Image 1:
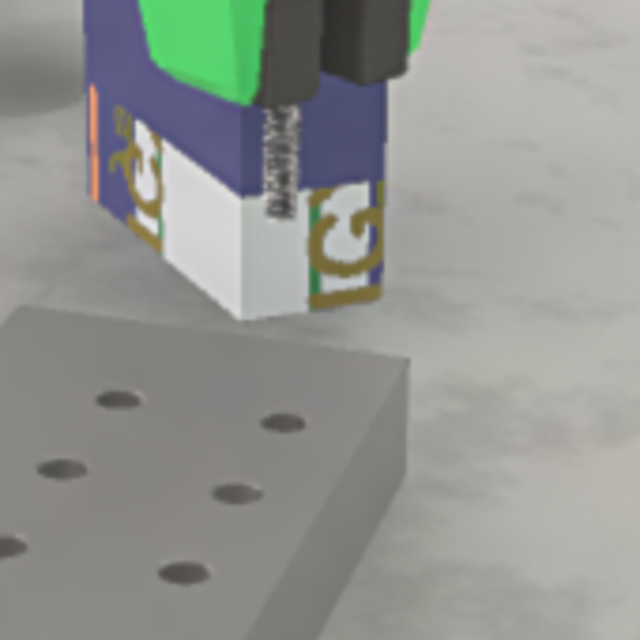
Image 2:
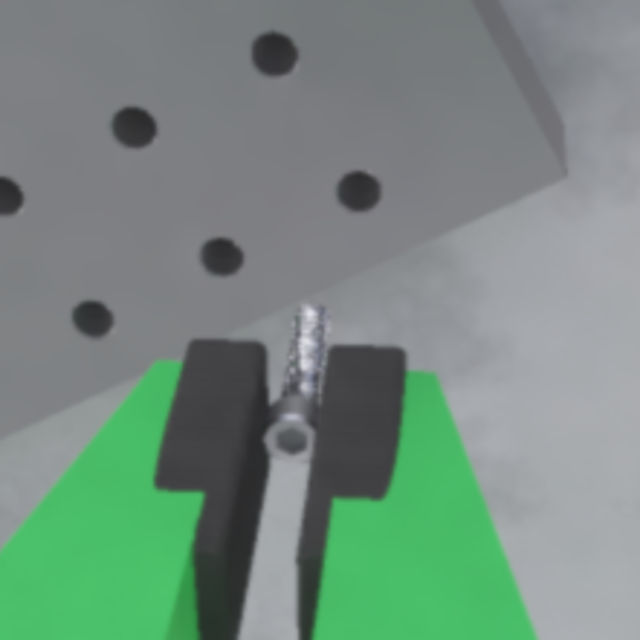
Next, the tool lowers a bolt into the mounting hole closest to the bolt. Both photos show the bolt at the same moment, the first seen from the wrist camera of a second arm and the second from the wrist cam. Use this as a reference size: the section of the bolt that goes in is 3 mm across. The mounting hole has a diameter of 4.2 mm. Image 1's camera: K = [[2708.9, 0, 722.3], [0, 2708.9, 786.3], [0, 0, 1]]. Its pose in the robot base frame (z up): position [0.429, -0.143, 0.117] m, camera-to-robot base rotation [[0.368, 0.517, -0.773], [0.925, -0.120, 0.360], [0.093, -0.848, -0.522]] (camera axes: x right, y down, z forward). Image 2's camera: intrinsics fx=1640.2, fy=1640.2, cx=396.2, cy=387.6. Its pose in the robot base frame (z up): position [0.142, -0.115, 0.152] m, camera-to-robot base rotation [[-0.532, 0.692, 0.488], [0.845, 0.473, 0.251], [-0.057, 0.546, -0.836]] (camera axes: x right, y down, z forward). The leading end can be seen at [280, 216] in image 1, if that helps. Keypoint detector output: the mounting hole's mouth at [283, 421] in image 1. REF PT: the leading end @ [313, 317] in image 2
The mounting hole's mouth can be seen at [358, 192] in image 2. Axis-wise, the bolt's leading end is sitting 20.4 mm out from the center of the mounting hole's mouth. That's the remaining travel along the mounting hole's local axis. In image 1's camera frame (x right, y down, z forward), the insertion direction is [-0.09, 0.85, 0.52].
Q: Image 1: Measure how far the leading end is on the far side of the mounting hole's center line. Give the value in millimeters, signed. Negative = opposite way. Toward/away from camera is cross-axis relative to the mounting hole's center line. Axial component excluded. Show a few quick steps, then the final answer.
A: Image 1: leading end at [280, 216], mounting hole at [283, 421]
Image 2: leading end at [313, 317], mounting hole at [358, 192]
Let g be the gap along the axis, d the offset away from image 1's camera, and s the offset to the right in image 1
s ≈ -0.4 mm
In image 1 it looks 17.4 mm out along the axis: 0.91 g + 0.41 d = 17.4
In image 2 it looks 10.9 mm out along the axis: 0.45 g - 0.72 d + 0.53 s = 10.9
Solving: g = 20.3 mm, d = -2.7 mm
=> -2.7
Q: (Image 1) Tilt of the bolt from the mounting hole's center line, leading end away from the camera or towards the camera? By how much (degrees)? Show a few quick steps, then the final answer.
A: Leading end at [280, 216]
10 mm back along its center line: [283, 103]
If it were straight, that would be at [281, 102]
The difference has a component of 0.2 px towards the camera
At about 3.8 px/mm, that's 0.2 / 3.8 = 0.1 mm
Its tail end leans asin(0.1 / 10) = 1° that way, so its leading end points away from the camera
=> 1° away
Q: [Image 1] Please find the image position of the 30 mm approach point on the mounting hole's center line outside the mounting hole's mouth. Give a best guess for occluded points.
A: [286, 97]
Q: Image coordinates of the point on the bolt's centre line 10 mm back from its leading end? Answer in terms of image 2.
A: [302, 383]
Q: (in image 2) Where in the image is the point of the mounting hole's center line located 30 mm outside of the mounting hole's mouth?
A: [329, 362]
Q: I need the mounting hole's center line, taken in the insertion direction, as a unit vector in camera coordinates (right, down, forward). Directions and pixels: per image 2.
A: [0.06, -0.55, 0.84]
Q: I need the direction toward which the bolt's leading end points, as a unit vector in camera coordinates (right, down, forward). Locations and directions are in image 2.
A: [0.05, -0.56, 0.83]
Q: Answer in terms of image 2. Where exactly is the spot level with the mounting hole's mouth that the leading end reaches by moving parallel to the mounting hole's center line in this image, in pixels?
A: [334, 207]
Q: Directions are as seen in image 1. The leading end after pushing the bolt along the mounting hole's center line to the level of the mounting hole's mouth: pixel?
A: [278, 434]
